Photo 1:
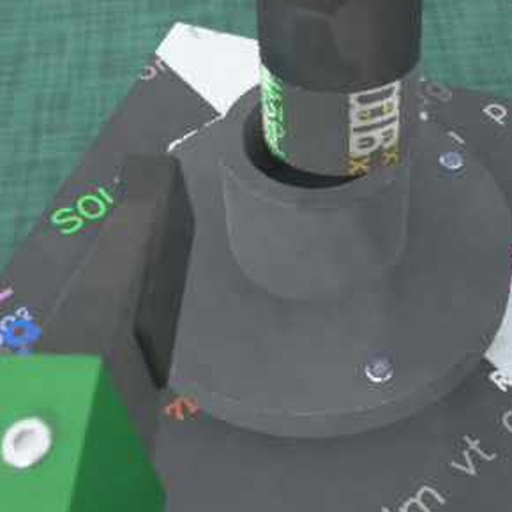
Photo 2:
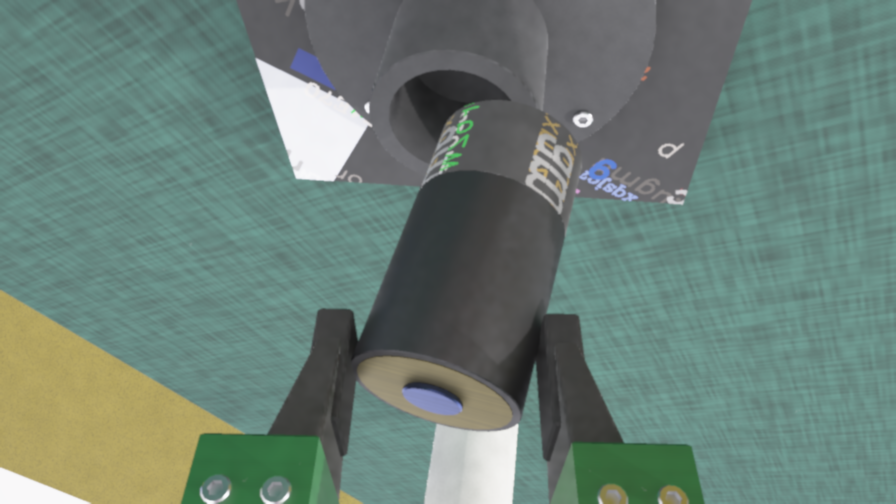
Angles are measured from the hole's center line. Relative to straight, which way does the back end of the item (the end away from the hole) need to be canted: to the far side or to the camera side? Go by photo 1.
Camera side
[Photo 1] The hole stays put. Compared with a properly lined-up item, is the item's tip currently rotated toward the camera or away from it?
The tip is rotated 9° toward the camera.
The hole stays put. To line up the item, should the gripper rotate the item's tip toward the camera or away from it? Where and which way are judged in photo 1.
Rotate the tip 9° away from the camera.
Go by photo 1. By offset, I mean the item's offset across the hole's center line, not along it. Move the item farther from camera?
Yes
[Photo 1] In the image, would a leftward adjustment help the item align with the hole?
Yes
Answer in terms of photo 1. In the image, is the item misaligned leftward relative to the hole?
No
